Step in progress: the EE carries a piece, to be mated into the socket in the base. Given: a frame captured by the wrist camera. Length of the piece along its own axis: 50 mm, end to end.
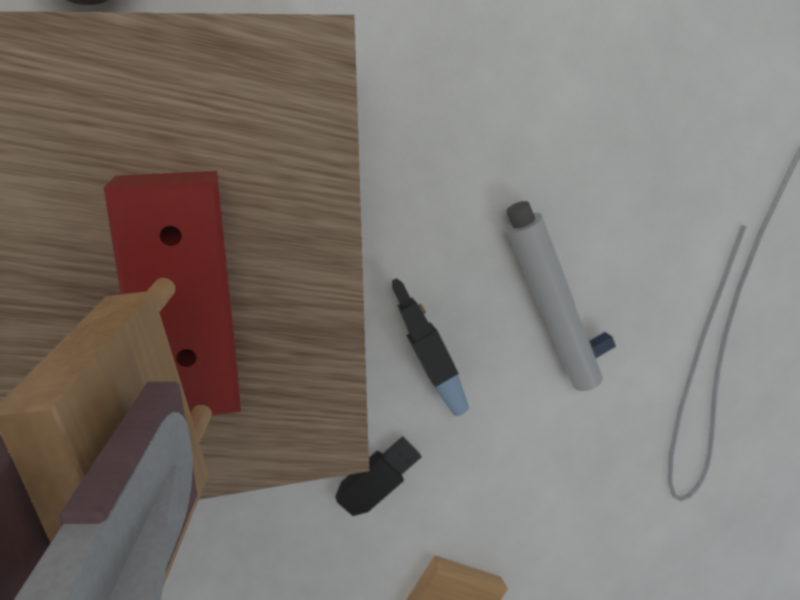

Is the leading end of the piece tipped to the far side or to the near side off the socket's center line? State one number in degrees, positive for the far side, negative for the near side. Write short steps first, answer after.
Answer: Leading end at [185, 351]
10 mm back along its center line: [169, 377]
If it were straight, that would be at [183, 371]
The difference has a component of 7.1 px to the far side
At about 4.72 px/mm, that's 7.1 / 4.72 = 1.5 mm
Its tail end leans asin(1.5 / 10) = 9° that way, so its leading end points to the near side
Answer: -9

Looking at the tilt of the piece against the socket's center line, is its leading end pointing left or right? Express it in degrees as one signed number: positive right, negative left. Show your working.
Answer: Leading end at [185, 351]
10 mm back along its center line: [169, 377]
If it were straight, that would be at [183, 371]
The difference has a component of 12.8 px left
At about 5.41 px/mm, that's 12.8 / 5.41 = 2.4 mm
Its tail end leans asin(2.4 / 10) = 14° that way, so its leading end points right
Answer: 14

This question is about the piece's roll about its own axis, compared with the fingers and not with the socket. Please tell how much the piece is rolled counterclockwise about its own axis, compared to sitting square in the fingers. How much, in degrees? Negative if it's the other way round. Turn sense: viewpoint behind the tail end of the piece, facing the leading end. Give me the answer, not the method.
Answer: 7

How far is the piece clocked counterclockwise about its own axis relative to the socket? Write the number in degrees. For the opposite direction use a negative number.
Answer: 7

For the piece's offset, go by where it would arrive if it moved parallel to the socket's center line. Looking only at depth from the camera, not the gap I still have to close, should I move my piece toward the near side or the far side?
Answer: Toward the near side.

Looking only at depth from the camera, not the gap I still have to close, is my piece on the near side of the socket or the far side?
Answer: It's on the far side.

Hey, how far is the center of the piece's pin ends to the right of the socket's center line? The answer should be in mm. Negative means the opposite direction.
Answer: 2.7
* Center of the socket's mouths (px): [178, 298]
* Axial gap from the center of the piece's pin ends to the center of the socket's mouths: 18.6 mm
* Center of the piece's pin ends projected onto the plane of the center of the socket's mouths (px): [188, 320]
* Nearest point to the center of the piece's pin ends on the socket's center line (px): [174, 327]
